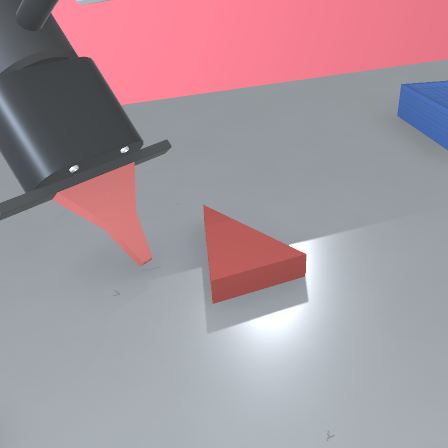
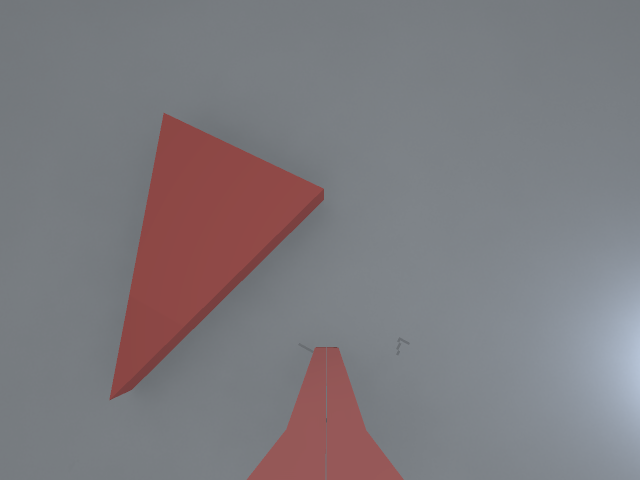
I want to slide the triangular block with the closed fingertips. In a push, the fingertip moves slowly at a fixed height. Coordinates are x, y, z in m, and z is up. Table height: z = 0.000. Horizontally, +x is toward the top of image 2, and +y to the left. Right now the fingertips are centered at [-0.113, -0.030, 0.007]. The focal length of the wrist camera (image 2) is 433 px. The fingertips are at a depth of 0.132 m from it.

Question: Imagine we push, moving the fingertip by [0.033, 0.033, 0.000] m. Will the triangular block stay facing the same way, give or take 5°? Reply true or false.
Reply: true

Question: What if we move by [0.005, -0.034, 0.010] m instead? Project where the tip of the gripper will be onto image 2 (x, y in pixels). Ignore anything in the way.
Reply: [447, 337]

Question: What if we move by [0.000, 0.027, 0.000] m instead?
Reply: [237, 351]

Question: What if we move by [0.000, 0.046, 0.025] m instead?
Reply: [142, 363]

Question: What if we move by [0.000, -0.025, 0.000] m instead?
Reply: [408, 352]
